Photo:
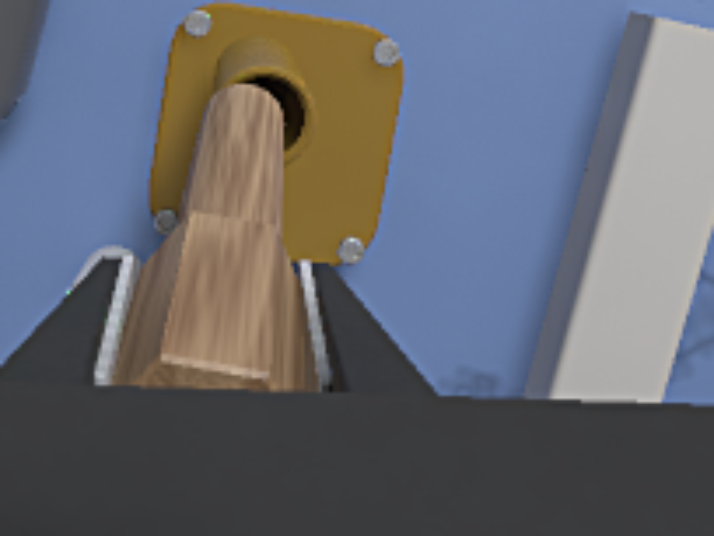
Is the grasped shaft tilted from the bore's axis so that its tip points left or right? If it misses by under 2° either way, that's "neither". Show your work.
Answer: Tip at [243, 122]
50 mm back along its center line: [224, 267]
If it were straight, that would be at [250, 204]
The difference has a component of 25.5 px left
At about 7.94 px/mm, that's 25.5 / 7.94 = 3.2 mm
Its back end leans asin(3.2 / 50) = 4° that way, so its tip points right
So: right
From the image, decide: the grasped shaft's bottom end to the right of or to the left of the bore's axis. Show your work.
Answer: Tip at [243, 122], bore at [263, 118]
Gap along the axis ≈ 3.6 mm
Pushed straight in, it lands at [242, 118]
Its miss has a component of 21.0 px left
Scale that way ≈ 5.6 px/mm
Offset = 21.0 / 5.6 = 3.8 mm
So: left
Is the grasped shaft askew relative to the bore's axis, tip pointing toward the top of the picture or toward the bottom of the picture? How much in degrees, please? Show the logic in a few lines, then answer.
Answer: Tip at [243, 122]
50 mm back along its center line: [224, 267]
If it were straight, that would be at [250, 204]
The difference has a component of 65.3 px toward the bottom of the picture
At about 7.73 px/mm, that's 65.3 / 7.73 = 8.4 mm
Its back end leans asin(8.4 / 50) = 10° that way, so its tip points toward the top of the picture
So: up, 10°
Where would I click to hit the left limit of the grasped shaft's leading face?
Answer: [202, 121]
